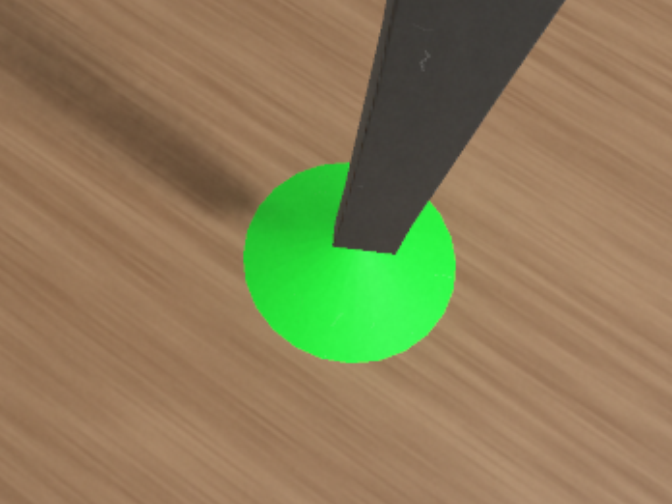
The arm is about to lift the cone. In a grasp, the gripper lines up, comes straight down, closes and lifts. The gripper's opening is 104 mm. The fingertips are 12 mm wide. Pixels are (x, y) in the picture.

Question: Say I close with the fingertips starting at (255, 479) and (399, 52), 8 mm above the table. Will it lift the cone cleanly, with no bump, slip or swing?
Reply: No
